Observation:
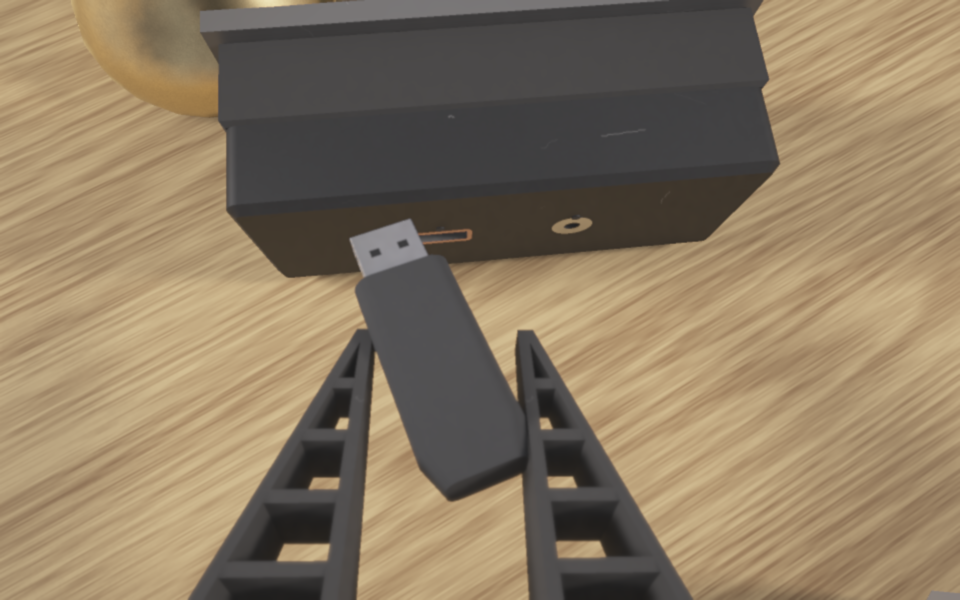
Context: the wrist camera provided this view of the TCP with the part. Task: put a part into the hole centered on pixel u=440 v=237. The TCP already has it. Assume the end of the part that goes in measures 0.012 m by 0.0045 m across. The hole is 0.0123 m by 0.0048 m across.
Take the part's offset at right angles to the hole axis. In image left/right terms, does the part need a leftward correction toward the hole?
No
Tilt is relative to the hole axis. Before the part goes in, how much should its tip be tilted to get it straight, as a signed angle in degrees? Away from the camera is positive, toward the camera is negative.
-23°
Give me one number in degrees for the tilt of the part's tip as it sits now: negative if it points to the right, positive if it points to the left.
+15°
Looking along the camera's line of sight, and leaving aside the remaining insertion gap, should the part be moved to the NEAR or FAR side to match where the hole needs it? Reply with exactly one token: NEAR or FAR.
FAR
